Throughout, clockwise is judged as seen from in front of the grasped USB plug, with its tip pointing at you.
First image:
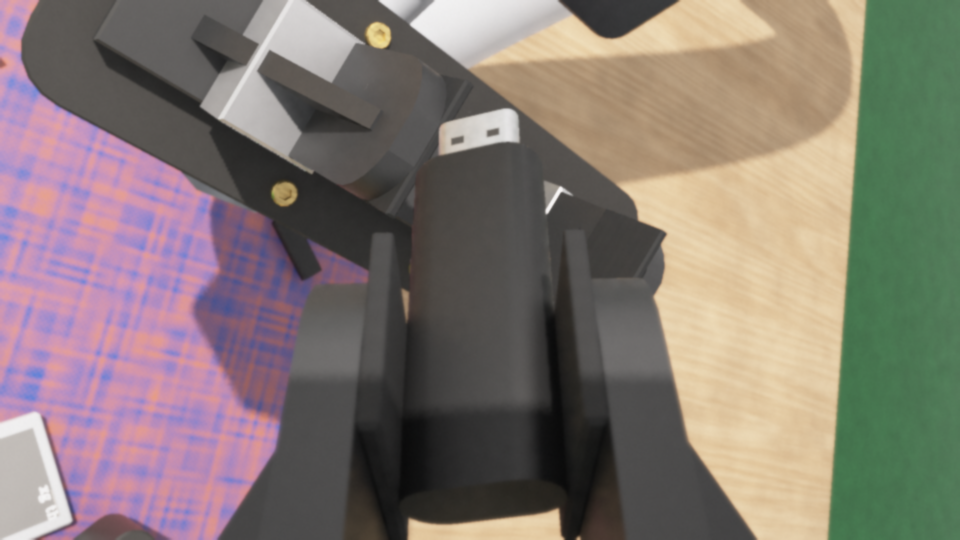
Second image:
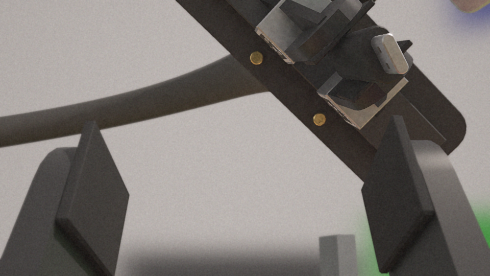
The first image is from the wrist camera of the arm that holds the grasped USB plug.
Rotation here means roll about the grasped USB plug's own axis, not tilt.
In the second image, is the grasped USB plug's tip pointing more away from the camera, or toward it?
Toward

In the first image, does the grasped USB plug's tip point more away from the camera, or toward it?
Away

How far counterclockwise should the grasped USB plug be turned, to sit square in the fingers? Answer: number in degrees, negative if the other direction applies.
15.9
